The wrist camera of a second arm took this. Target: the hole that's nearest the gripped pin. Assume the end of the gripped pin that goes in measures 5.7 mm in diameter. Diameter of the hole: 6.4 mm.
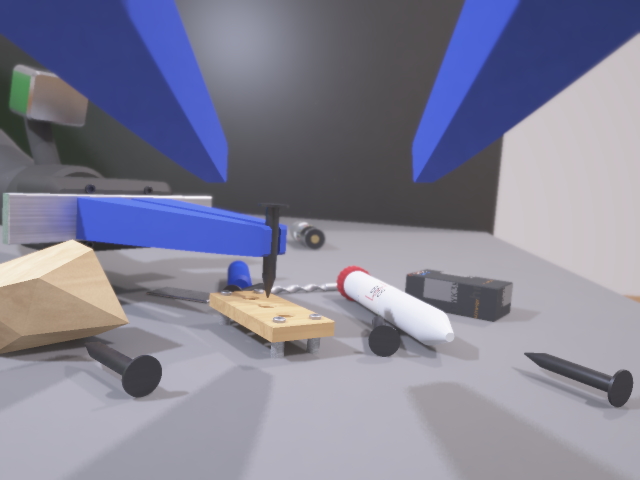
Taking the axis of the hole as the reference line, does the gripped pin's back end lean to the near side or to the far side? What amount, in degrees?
0 degrees

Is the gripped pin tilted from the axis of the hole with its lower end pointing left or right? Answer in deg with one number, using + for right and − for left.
0

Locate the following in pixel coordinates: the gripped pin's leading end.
x=267, y=297

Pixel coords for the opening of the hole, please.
x=267, y=305

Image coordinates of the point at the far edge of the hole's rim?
x=267, y=304

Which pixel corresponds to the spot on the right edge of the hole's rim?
x=274, y=306

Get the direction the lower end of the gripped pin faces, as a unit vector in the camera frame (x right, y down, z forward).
[-0.07, 0.99, 0.11]

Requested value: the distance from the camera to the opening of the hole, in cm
24.2 cm

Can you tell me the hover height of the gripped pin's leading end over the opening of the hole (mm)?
3.5

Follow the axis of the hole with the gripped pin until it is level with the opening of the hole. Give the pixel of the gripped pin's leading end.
x=267, y=306

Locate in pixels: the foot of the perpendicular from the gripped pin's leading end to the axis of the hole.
x=267, y=297
